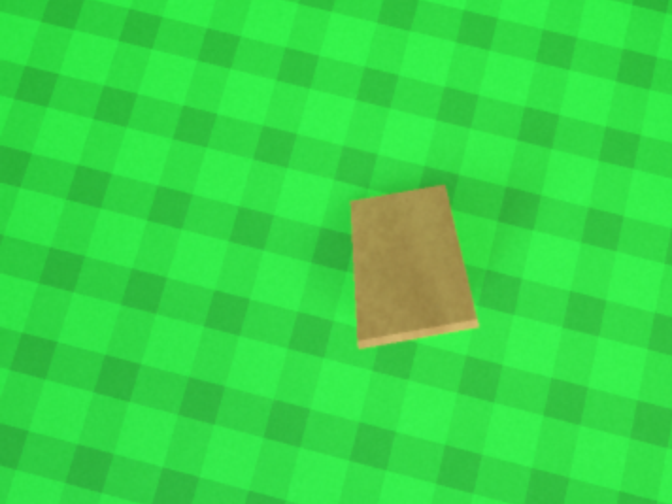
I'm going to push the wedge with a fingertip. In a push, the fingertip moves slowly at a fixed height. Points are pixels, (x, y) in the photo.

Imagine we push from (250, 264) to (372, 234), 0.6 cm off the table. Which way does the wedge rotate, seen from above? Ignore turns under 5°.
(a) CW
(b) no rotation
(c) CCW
a
